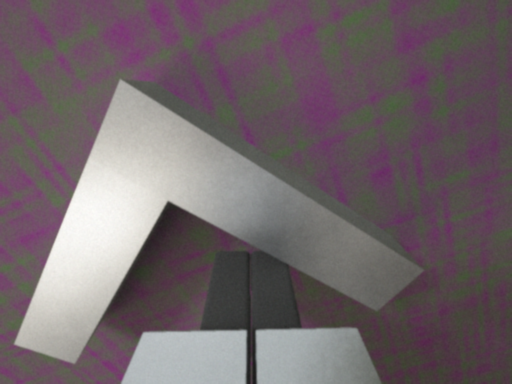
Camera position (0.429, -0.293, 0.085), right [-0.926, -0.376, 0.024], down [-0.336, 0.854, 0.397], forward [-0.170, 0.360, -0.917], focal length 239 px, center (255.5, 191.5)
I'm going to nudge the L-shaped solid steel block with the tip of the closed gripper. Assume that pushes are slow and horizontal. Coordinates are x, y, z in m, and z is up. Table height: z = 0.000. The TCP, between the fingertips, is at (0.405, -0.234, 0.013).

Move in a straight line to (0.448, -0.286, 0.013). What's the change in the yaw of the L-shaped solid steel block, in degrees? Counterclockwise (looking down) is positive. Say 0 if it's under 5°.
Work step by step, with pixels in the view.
The push goes from (250, 269) to (177, 87).
In the view, it goes mostly up.
The center of mass is at (191, 231).
The push's line passes right of the center of mass.
Pushing up, right of the center of mass, turns it counterclockwise.
Answer: 38

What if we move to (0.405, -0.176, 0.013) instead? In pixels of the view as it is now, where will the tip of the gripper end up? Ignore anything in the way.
(205, 360)
